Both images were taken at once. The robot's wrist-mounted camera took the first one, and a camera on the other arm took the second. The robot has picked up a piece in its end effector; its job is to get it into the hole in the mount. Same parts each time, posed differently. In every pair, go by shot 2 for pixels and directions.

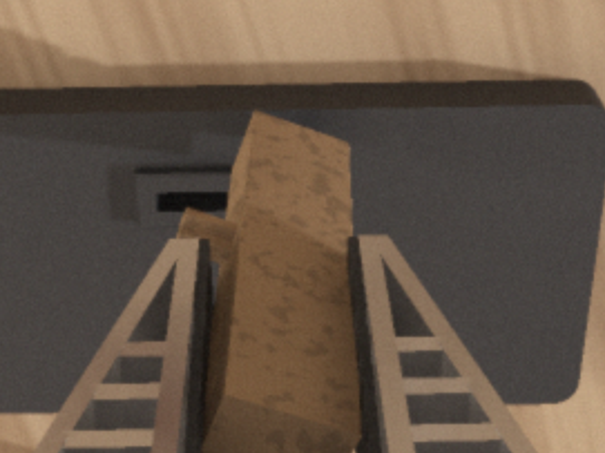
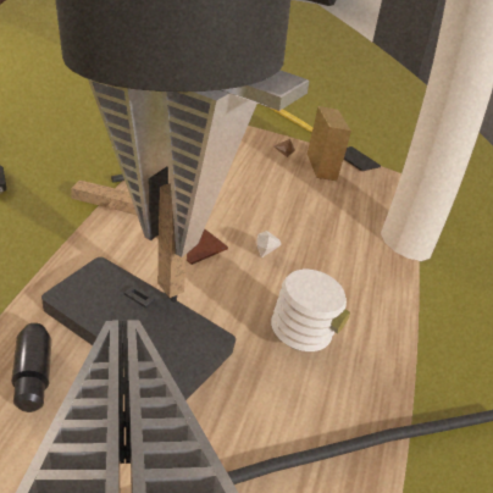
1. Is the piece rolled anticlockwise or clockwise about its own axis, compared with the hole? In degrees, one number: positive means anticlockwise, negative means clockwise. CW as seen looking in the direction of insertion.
-20.8

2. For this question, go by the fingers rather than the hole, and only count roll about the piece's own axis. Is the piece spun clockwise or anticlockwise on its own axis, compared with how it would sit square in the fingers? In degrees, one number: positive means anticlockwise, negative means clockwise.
-20.7

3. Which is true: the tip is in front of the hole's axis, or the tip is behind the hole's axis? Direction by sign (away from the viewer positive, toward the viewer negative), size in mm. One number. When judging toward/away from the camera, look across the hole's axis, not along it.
-0.1

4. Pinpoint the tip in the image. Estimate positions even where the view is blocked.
(170, 296)

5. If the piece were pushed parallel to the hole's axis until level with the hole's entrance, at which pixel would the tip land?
(170, 297)

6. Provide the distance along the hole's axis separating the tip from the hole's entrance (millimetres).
0.3

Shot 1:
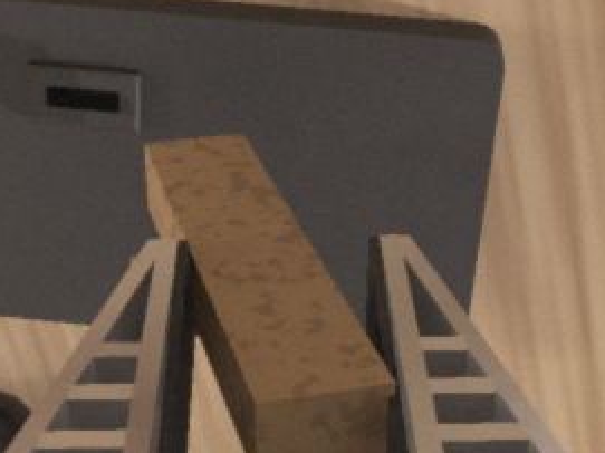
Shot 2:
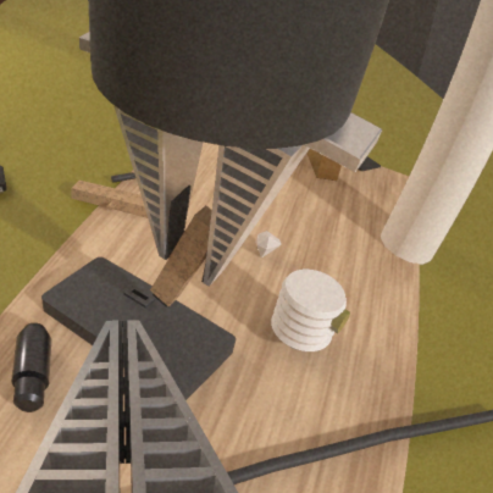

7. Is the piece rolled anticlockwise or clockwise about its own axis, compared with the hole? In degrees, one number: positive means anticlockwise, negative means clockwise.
4.0

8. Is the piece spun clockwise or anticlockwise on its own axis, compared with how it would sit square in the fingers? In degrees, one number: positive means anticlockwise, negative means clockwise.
-0.4

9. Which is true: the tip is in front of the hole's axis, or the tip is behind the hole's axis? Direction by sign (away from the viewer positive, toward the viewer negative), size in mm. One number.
-12.3

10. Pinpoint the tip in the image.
(160, 299)

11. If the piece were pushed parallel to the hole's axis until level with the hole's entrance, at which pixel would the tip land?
(159, 311)

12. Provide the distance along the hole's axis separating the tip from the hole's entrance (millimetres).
8.7

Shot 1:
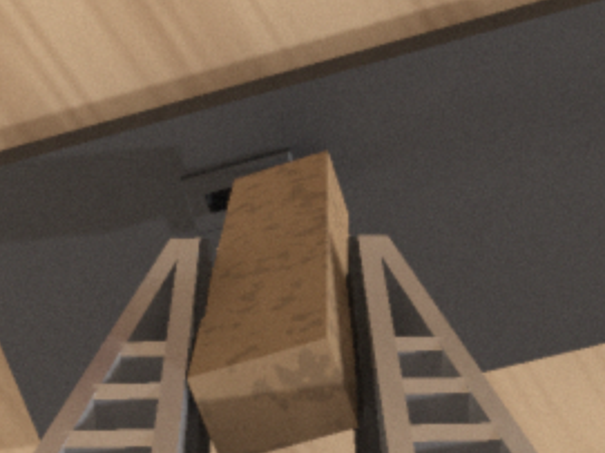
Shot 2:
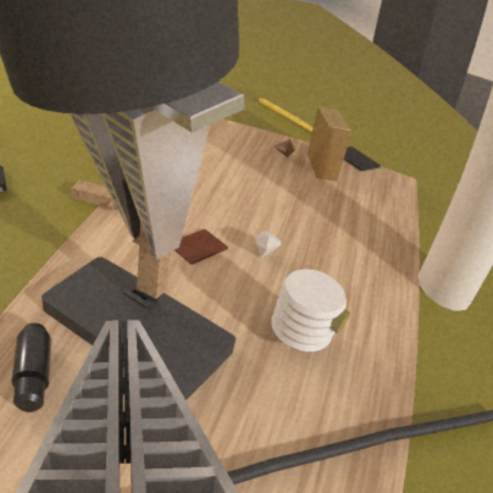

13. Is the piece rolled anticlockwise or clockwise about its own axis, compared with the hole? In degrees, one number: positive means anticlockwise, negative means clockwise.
2.5

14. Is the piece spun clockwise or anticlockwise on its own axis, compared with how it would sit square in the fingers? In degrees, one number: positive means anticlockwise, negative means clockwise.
17.4

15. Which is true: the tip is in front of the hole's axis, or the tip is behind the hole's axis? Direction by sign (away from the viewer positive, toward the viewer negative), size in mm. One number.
-4.2

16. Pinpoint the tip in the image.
(150, 298)

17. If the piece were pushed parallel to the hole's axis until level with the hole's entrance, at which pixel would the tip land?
(150, 300)

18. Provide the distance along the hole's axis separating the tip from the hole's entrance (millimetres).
1.4

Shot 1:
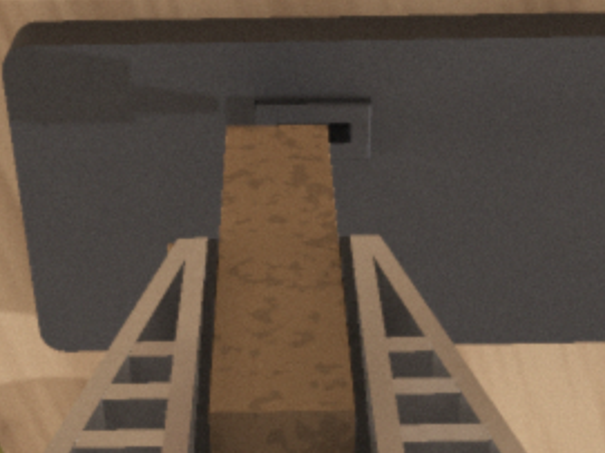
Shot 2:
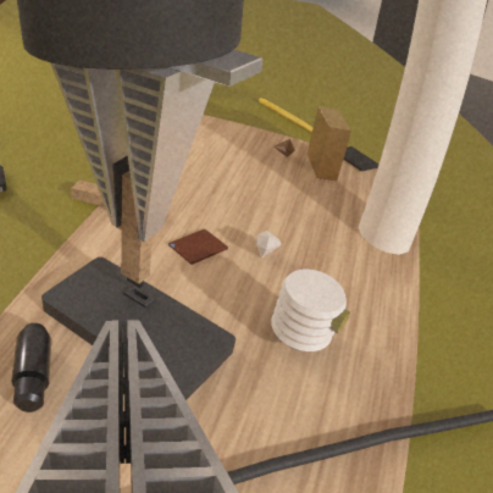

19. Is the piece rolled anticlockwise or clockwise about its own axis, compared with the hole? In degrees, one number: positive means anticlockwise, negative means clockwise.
0.0

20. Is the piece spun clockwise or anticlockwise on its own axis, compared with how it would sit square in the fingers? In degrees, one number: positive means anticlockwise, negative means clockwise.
0.0

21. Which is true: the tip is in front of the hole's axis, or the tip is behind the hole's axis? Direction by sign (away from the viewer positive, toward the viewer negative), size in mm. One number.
4.4

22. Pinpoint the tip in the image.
(135, 283)

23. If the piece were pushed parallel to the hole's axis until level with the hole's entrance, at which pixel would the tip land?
(134, 289)

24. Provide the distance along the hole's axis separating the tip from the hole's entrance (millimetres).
4.1

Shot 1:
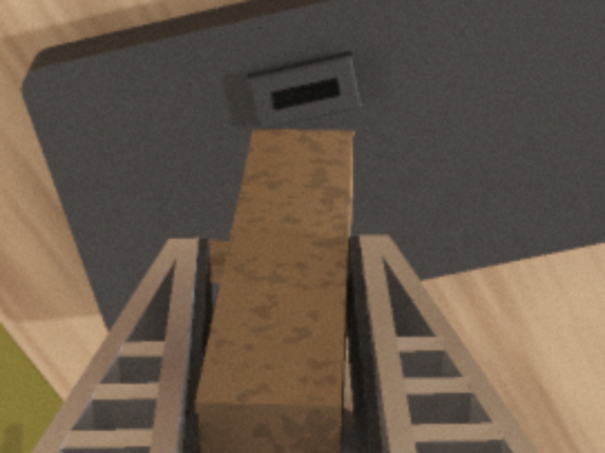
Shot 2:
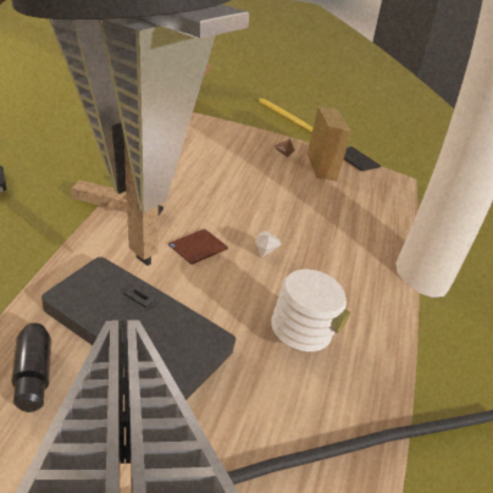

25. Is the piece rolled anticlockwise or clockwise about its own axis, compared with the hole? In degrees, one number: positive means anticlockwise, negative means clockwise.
-12.3

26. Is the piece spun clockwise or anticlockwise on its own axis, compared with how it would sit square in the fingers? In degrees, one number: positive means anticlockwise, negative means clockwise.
0.0

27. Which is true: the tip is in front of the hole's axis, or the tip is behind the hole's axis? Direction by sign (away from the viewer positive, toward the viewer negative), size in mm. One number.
1.5

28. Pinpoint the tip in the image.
(143, 261)

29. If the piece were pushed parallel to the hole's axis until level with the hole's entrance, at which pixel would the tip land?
(141, 292)

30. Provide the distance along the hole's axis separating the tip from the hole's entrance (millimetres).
22.8

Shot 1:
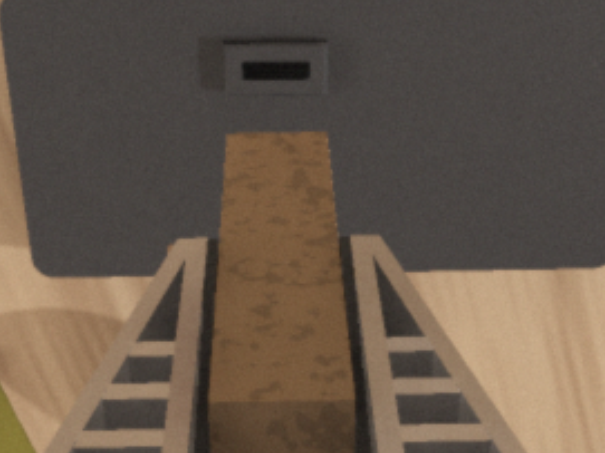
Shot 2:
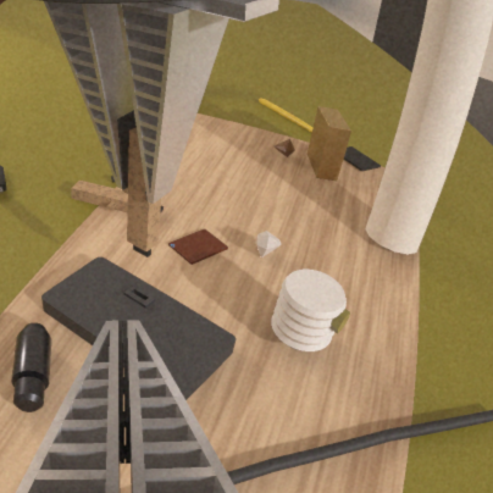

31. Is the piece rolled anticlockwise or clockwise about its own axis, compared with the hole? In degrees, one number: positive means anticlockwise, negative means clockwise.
0.0

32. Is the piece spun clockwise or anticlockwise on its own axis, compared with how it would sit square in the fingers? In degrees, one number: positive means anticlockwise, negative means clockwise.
0.0

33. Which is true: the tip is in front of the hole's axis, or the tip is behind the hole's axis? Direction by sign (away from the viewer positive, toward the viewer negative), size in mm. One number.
0.0

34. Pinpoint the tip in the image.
(141, 252)

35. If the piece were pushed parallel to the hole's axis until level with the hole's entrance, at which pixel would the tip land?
(139, 294)

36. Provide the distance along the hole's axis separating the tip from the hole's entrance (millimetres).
29.5
